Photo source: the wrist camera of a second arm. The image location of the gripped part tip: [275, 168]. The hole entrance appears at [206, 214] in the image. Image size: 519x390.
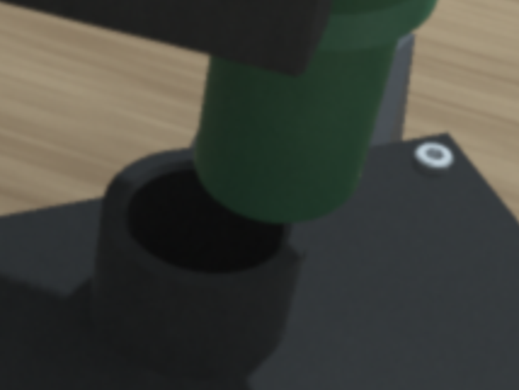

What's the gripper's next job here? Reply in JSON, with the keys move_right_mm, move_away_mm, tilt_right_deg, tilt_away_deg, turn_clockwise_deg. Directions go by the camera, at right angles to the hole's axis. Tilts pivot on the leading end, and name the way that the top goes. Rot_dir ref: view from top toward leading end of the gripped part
{"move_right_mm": -5.2, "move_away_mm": 3.3, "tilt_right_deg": 1, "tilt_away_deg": 2, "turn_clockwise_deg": 0}

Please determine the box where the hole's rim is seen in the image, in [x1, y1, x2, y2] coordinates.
[127, 164, 285, 268]

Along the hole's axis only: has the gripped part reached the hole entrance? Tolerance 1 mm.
no

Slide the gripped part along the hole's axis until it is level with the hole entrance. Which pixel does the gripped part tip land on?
[256, 247]

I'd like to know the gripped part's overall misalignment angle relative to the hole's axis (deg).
2°
